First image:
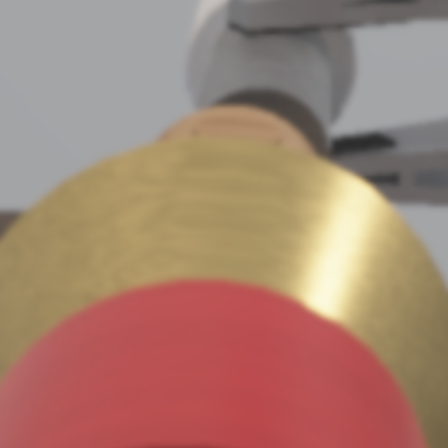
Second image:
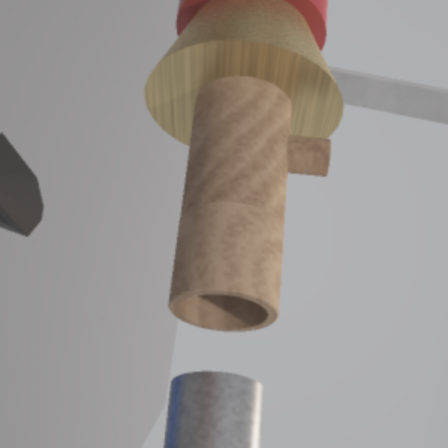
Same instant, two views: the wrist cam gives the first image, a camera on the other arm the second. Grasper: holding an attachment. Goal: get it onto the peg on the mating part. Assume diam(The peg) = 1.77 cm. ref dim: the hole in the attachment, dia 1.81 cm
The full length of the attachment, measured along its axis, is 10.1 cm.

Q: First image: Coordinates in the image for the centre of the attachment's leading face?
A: x=230, y=199
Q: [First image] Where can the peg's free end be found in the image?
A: x=258, y=156
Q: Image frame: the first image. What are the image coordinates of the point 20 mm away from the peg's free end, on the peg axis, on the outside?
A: x=251, y=212
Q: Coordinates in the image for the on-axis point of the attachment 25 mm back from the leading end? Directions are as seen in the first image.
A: x=222, y=279
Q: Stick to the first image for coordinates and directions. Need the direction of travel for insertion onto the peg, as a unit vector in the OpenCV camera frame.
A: [-0.03, -0.13, 0.99]
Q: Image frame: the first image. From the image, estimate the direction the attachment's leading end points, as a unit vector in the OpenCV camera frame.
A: [-0.06, -0.12, 0.99]
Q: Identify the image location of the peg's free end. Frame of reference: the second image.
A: x=217, y=386
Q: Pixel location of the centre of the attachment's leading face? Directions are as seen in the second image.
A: x=223, y=312
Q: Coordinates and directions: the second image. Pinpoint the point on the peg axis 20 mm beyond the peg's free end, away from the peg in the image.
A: x=225, y=290
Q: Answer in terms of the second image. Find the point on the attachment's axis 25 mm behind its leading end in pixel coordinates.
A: x=233, y=204
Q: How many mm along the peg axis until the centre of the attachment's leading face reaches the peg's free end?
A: 16.4 mm
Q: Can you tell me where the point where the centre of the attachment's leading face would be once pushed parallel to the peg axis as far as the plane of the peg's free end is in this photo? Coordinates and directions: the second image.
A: x=216, y=391
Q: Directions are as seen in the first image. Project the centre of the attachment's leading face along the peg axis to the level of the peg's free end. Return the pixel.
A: x=237, y=155
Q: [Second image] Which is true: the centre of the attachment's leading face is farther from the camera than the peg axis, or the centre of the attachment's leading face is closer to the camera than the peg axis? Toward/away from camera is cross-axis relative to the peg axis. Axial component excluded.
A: farther
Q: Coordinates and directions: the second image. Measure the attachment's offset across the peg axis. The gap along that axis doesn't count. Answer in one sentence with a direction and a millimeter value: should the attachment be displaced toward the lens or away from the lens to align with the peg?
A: It should be displaced 2.6 mm toward the lens.
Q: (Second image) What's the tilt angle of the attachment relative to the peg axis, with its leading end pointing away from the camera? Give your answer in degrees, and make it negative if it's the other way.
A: +1
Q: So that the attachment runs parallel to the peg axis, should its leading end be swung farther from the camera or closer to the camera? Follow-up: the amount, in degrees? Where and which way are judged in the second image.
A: 1° closer
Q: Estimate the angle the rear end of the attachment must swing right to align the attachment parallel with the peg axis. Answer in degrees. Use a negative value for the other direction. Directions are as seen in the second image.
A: -1
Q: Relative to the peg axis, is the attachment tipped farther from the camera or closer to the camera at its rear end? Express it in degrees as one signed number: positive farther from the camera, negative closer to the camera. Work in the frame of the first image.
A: -1
